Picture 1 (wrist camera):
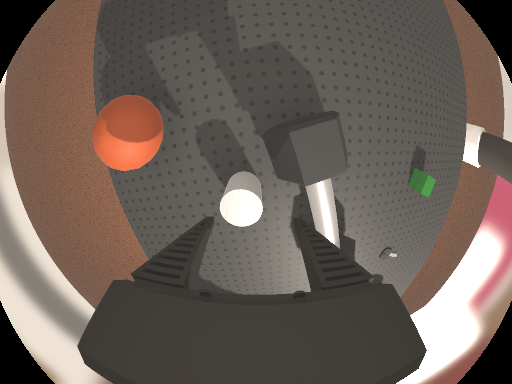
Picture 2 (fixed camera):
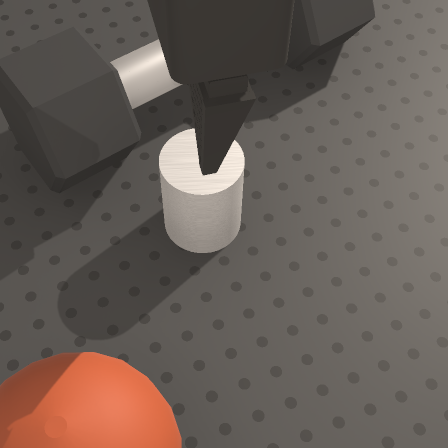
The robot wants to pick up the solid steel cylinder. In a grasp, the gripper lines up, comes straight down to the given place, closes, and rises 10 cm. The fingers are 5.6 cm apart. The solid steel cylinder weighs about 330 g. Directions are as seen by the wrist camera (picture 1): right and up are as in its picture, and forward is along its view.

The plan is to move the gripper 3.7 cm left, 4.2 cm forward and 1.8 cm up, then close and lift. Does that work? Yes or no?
No

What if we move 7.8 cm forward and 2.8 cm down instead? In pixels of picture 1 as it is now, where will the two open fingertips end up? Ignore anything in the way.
(230, 233) and (278, 233)

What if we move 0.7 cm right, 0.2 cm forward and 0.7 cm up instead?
(224, 209) and (301, 210)
